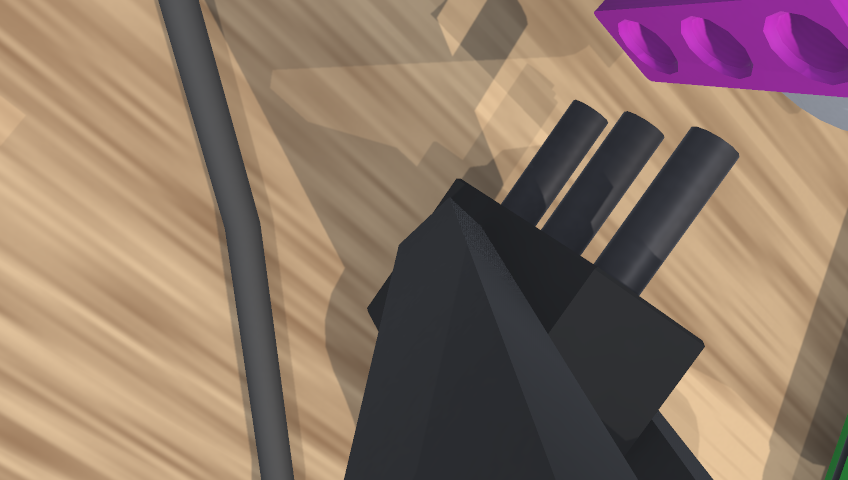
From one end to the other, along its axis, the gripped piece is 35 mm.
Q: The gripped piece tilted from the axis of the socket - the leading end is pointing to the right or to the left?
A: left

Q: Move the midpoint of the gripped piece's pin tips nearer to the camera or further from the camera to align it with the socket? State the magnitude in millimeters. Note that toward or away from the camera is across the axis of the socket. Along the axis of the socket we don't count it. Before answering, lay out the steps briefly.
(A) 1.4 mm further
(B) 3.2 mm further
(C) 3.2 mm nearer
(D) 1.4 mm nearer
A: Leading end at (644, 124), socket at (715, 48)
Gap along the axis ≈ 9.2 mm
Pushed straight in, it lands at (704, 57)
Its miss has a component of 14.0 px further from the camera
Scale that way ≈ 4.43 px/mm
Offset = 14.0 / 4.43 = 3.2 mm
Answer: C

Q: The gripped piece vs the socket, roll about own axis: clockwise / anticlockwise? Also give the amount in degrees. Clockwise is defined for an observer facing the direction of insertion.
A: anticlockwise, 1 degree

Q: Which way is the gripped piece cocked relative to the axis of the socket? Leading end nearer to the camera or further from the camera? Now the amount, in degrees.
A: nearer, 6 degrees

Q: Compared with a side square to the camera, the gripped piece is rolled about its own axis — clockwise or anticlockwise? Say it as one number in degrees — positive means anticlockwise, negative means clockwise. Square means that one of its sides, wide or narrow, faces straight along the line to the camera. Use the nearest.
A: -29

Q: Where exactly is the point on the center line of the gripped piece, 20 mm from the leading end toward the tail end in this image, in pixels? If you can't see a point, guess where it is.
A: (529, 286)

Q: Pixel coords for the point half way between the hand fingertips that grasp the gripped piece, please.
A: (503, 289)

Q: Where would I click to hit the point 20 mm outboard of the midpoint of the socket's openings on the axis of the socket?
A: (578, 201)
